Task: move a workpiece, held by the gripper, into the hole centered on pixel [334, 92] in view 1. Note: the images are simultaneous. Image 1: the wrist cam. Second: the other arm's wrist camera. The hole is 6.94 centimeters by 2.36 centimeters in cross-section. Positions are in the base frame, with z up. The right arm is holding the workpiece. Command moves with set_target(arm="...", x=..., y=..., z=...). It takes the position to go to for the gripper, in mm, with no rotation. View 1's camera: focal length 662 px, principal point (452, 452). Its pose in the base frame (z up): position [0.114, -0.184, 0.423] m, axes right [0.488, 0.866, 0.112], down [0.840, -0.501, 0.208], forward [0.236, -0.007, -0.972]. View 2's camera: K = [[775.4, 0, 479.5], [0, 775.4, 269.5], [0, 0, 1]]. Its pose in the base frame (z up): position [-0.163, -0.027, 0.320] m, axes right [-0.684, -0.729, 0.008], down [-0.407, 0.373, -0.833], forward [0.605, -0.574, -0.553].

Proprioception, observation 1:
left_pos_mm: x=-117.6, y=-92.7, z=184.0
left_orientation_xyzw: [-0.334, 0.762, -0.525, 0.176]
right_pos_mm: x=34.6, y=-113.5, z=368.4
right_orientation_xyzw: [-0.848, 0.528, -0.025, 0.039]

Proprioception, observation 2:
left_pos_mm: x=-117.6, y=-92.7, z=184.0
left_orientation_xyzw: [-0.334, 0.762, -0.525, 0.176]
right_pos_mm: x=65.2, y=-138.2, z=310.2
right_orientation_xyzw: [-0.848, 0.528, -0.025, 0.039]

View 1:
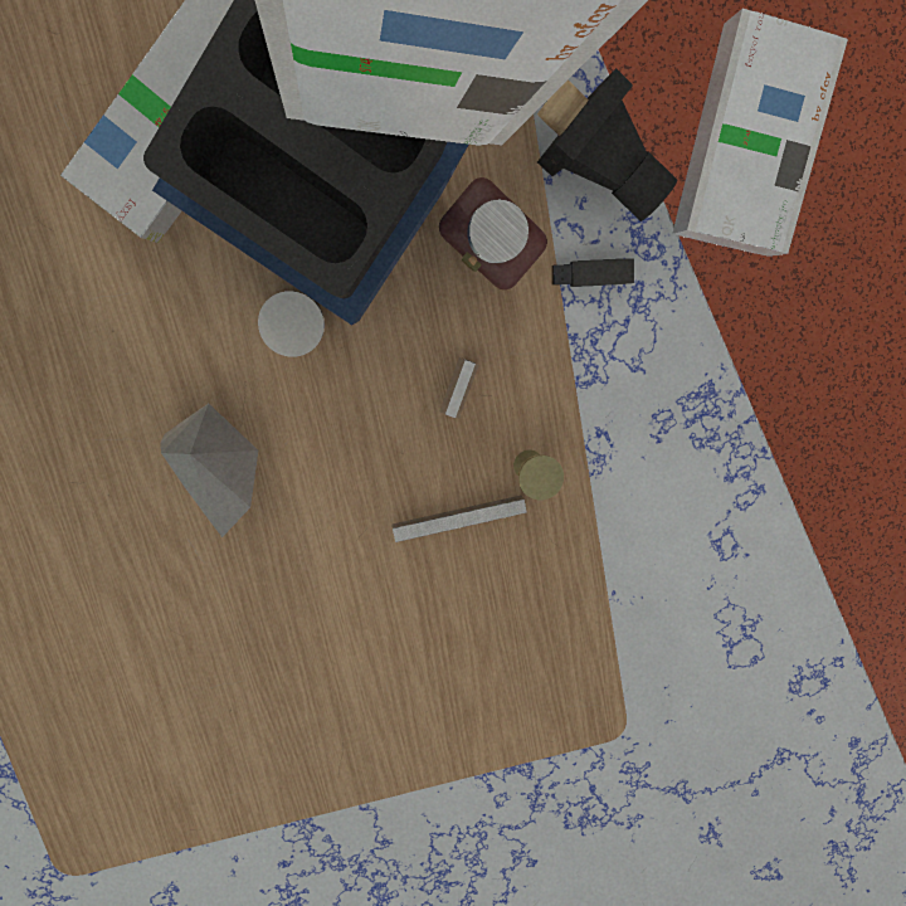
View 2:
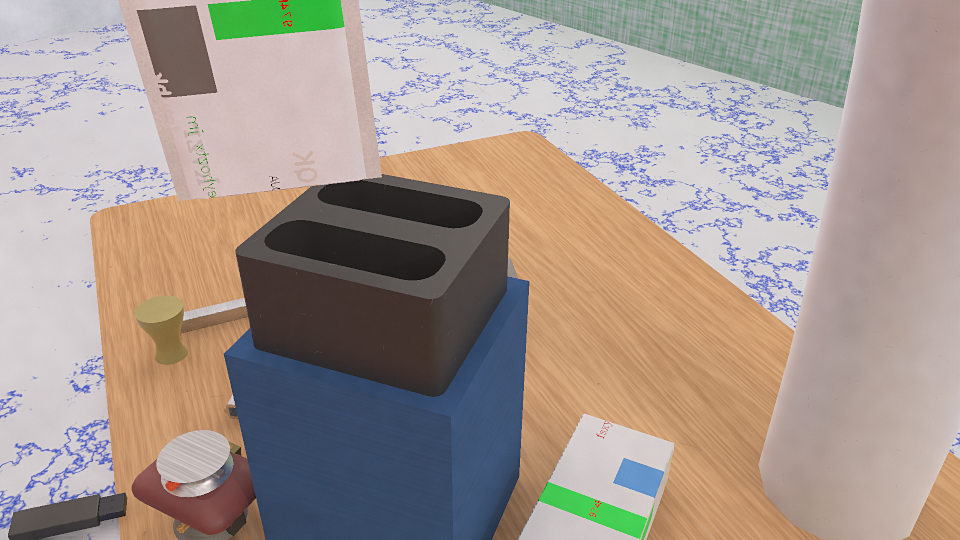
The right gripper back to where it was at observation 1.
set_target(arm="right", x=34.6, y=-113.5, z=368.4)
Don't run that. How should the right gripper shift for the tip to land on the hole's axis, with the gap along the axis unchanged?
set_target(arm="right", x=47.1, y=-153.0, z=310.2)
